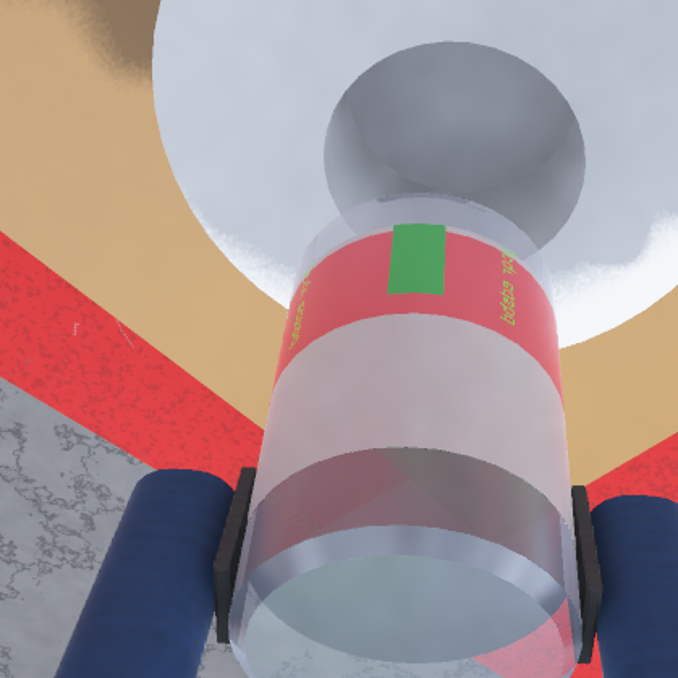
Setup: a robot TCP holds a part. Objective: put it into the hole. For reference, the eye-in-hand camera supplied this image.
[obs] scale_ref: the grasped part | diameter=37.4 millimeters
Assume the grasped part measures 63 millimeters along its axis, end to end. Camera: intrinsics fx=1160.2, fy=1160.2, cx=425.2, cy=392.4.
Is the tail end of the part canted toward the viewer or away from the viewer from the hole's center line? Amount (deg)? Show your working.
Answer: If it were straight, the part would be seen about 36° from end-on
It's seen about 37° from end-on
Its tail end leans 37 - 36 = 1° away from the viewer, so its leading end points toward the viewer
=> away, 1 deg

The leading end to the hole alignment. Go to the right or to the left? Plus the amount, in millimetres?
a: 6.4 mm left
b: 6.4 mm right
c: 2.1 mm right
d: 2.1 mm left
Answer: c

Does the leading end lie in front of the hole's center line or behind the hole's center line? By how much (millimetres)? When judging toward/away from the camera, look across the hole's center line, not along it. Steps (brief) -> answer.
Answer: Leading end at (423, 296), hole at (453, 167)
Gap along the axis ≈ 21.9 mm
Pushed straight in, it lands at (434, 216)
Its miss has a component of 51.2 px away from the viewer
Scale that way ≈ 5.59 px/mm
Offset = 51.2 / 5.59 = 9.2 mm
=> behind, 9.2 mm

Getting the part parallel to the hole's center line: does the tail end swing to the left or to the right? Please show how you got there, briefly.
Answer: Leading end at (423, 296)
50 mm back along its center line: (409, 565)
If it were straight, that would be at (389, 555)
The difference has a component of 20.5 px to the right
At about 8.91 px/mm, that's 20.5 / 8.91 = 2.3 mm
Its tail end leans asin(2.3 / 50) = 3° that way, so its leading end points to the left
=> left

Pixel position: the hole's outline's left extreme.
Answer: (323, 151)

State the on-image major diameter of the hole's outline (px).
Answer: 262 px

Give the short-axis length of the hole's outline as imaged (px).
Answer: 232 px

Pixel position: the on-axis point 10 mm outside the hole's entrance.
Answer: (449, 200)

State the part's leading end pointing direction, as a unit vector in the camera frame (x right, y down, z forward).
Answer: [0.03, -0.67, 0.74]

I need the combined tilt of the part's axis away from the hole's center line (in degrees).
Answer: 3 deg
